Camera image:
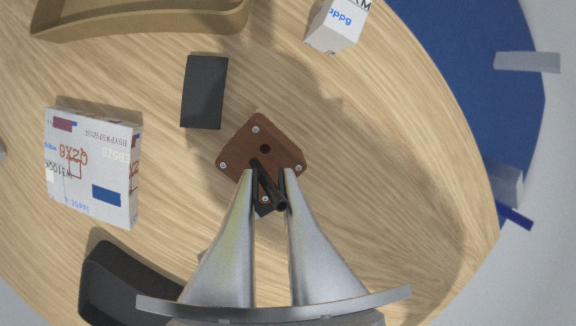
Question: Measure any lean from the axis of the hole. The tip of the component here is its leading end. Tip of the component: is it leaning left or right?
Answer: Left.

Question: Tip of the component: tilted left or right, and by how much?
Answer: Left by 18°

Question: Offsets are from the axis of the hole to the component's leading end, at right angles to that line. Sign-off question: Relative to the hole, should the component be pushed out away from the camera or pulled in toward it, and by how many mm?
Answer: In toward the camera, 6.0 mm

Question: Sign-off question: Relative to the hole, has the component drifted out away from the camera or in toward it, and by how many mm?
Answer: Out away from the camera, 6.0 mm

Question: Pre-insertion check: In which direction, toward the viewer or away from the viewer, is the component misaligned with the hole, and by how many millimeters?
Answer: Away from the viewer, 6.0 mm

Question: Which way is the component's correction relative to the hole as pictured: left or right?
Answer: Right
